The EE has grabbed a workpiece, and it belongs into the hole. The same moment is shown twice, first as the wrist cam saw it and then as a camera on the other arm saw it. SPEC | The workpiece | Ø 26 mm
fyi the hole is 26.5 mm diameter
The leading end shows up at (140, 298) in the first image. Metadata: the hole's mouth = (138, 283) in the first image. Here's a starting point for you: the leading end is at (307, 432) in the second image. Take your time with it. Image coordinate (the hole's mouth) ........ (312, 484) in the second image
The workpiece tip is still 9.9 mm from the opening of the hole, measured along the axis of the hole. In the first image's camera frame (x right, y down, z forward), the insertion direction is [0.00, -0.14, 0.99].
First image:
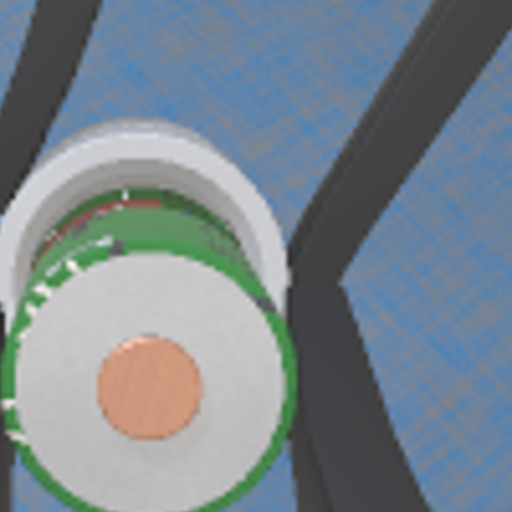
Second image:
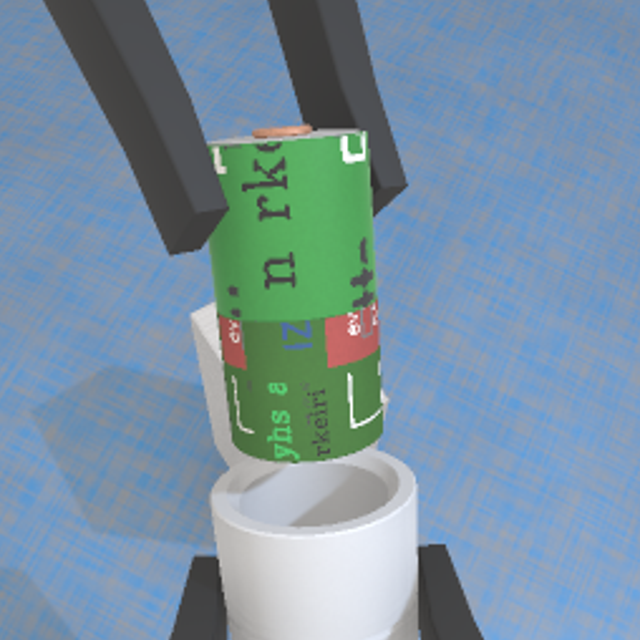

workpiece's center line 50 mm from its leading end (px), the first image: (149, 387)
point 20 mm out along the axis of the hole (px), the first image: (141, 310)
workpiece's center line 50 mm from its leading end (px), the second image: (282, 135)
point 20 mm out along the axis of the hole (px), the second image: (303, 377)
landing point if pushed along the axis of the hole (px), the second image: (312, 483)
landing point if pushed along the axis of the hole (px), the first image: (138, 285)
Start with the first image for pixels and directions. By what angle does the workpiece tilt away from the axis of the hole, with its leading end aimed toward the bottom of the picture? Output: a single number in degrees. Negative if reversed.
0
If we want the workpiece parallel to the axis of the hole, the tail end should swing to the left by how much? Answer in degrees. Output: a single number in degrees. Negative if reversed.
0
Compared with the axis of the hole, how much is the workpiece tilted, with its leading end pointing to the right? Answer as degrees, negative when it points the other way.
0
